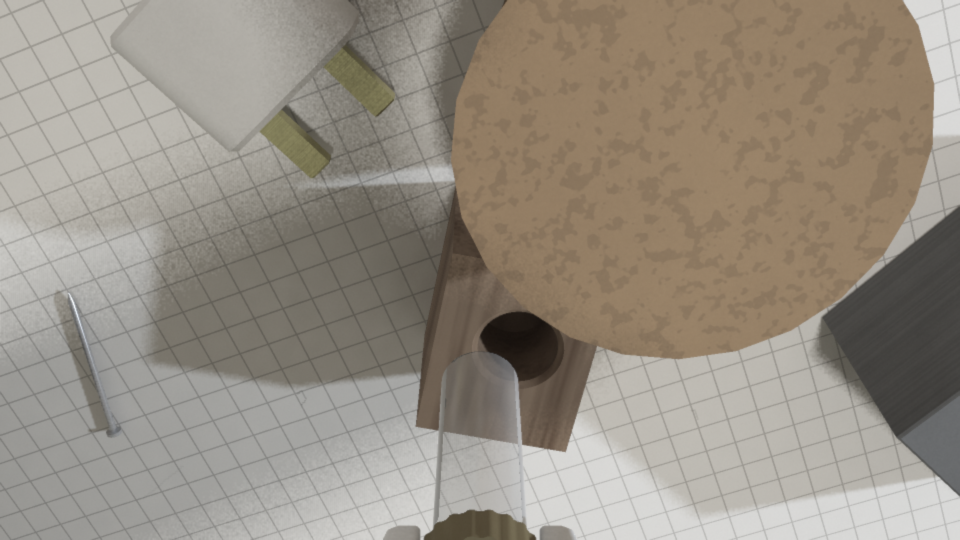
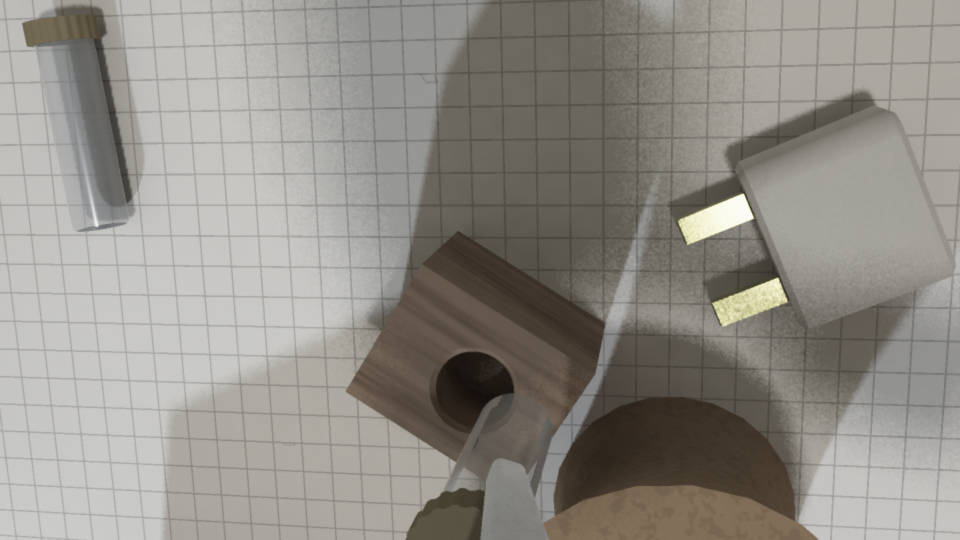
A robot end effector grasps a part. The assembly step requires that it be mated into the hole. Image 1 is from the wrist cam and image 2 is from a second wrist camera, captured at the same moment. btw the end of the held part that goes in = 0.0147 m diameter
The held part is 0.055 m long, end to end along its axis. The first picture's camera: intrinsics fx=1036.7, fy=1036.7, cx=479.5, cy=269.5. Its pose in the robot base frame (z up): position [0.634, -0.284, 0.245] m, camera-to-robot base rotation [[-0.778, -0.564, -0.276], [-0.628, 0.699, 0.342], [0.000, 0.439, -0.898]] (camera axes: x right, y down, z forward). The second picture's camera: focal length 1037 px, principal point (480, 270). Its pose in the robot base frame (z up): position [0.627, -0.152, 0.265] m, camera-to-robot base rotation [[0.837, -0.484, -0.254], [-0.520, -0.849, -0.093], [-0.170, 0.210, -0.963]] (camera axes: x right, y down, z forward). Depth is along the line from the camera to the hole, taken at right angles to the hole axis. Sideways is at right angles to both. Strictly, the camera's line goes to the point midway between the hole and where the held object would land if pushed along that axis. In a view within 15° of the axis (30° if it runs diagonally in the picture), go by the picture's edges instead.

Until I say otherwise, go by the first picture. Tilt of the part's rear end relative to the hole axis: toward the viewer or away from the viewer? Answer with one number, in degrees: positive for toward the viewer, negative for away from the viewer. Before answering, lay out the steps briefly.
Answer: Leading end at (479, 381)
30 mm back along its center line: (479, 478)
If it were straight, that would be at (479, 478)
The difference has a component of 0.0 px toward the viewer
At about 4.86 px/mm, that's 0.0 / 4.86 = 0.0 mm
Its rear end leans asin(0.0 / 30) = 0° that way
Answer: 0
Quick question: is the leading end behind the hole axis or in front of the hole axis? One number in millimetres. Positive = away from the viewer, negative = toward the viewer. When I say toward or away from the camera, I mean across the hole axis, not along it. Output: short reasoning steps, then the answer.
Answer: The first picture: leading end at (479, 381), hole at (518, 349)
The second picture: leading end at (515, 427), hole at (473, 391)
Let g be the gap along the axis, d the offset away from the first picture's camera, and s the offset to the right in the first picture
s ≈ -8.1 mm
In the first picture it looks 5.6 mm out along the axis: 0.51 g + 0.86 d + 0.03 s = 5.6
In the second picture it looks 10.5 mm across the axis (right is positive): -0.98 d + 0.17 s = 10.5
Solving: g = 31.9 mm, d = -12.1 mm
Answer: -12.1
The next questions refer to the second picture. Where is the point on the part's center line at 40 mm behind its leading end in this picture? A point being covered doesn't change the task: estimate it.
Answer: (480, 518)
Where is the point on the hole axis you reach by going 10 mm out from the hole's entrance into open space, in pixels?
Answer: (465, 406)
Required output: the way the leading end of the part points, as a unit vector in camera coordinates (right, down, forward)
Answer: [0.17, -0.21, 0.96]
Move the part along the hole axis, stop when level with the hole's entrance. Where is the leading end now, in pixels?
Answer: (534, 377)
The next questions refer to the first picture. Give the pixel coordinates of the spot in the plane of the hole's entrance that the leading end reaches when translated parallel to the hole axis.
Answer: (479, 303)
